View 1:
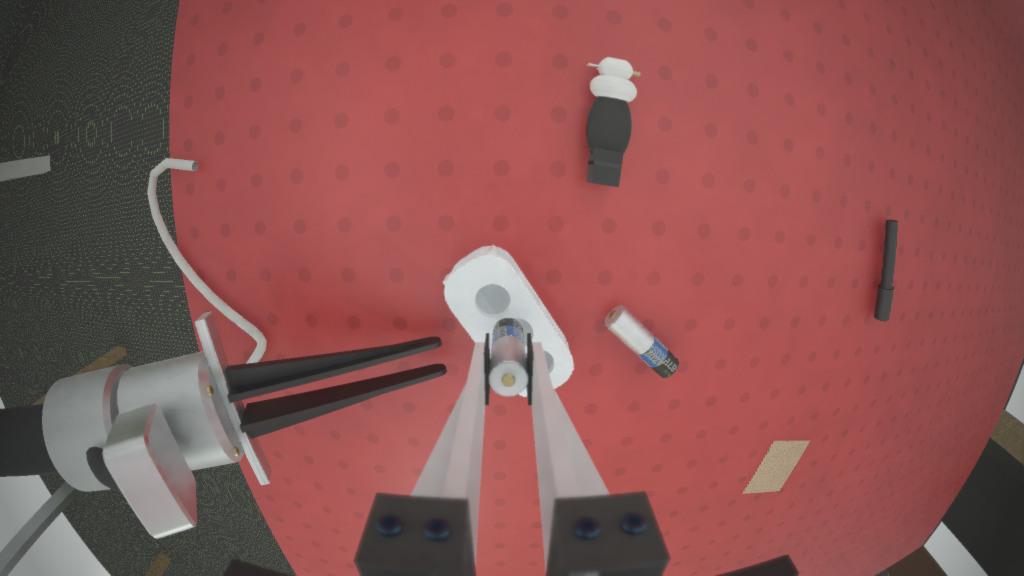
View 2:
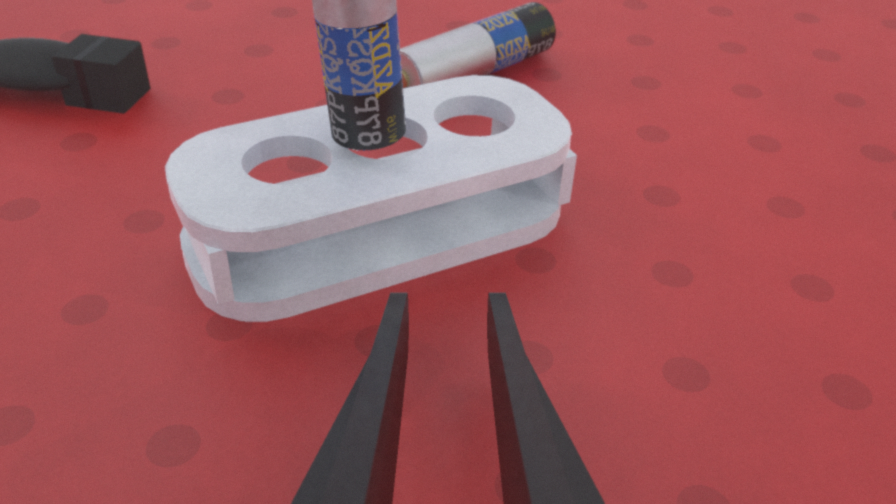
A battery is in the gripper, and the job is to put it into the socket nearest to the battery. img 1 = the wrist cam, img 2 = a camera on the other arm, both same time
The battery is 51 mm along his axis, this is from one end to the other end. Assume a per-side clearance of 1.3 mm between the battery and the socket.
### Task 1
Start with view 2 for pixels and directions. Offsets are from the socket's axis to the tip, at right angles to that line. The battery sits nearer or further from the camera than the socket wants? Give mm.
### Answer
Nearer, 3.2 mm.

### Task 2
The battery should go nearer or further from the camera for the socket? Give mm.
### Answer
Further, 3.2 mm.

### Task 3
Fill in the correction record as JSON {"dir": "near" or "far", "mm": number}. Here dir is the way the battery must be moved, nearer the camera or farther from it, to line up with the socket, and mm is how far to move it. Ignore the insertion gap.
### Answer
{"dir": "far", "mm": 3.2}

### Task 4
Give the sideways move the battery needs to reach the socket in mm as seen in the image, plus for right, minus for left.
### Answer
+3.1 mm

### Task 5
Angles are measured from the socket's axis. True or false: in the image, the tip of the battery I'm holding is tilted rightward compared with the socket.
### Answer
True
